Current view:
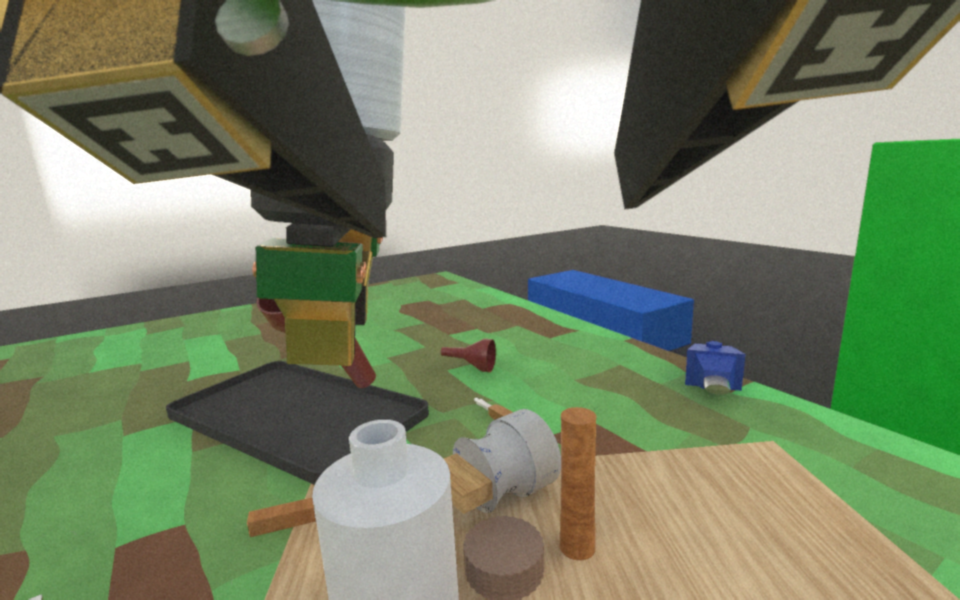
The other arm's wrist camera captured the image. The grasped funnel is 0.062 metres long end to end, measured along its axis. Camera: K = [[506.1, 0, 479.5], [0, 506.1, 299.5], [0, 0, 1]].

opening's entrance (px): (377,433)
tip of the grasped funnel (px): (366,379)
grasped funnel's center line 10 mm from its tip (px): (356,365)
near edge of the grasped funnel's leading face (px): (368,386)
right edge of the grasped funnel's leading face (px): (376,374)
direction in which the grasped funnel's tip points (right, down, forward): [0.30, 0.74, 0.60]
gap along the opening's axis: 24.9 mm
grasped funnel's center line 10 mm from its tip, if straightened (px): (363,360)
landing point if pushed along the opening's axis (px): (371,425)
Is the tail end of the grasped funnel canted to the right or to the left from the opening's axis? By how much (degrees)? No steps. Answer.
left, 20°
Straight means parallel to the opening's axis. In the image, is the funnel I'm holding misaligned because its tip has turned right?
Yes
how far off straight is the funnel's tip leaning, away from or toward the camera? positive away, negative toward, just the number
+18°
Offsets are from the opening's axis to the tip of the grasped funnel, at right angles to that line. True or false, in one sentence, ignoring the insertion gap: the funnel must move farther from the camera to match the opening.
False, it must not move farther from the camera.
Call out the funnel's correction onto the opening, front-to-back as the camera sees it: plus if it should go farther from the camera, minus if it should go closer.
-8.8 mm
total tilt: 27°
